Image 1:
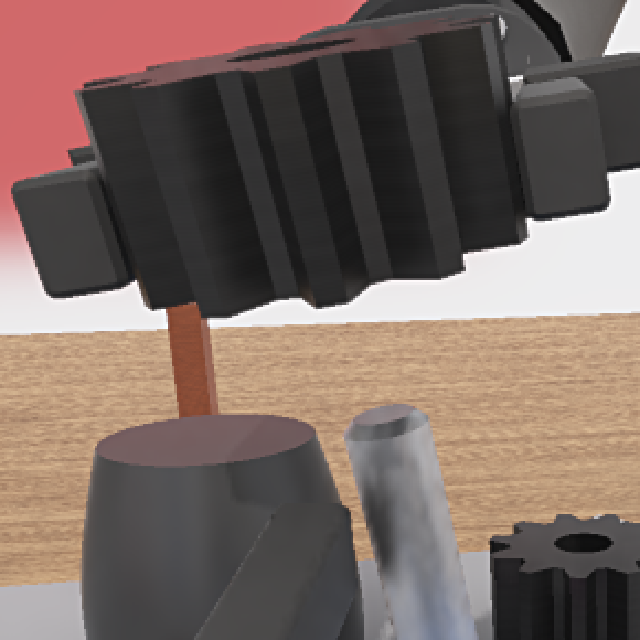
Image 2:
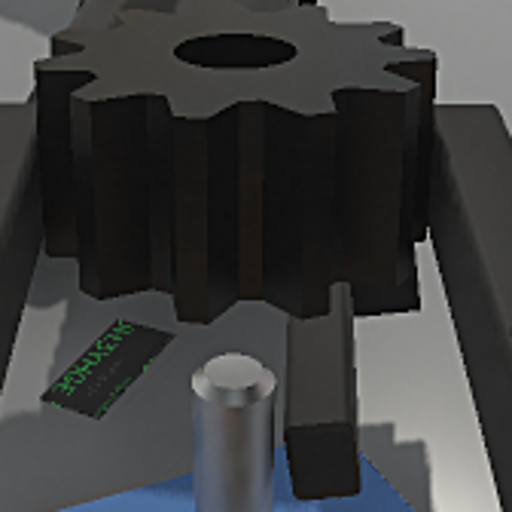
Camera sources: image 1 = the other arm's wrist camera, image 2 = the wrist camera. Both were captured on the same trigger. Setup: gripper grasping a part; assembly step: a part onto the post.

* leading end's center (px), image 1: (342, 254)
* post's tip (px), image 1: (383, 414)
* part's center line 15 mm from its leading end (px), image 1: (307, 113)
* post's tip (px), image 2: (233, 371)
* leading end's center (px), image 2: (235, 232)
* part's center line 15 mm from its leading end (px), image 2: (235, 106)
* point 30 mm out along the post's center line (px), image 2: (233, 144)
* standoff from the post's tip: 18.9 mm
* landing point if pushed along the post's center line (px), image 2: (235, 369)
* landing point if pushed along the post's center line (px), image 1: (381, 415)
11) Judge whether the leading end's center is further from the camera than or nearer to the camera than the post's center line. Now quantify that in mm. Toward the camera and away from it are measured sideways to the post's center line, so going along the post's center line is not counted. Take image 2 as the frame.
0.4 mm further
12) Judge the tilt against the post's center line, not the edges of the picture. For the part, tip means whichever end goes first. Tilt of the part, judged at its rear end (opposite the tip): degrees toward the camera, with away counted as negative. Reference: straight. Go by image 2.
-4°
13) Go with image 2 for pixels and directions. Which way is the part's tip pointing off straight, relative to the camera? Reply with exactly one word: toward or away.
toward
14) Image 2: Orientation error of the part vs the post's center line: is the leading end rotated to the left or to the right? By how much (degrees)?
0°
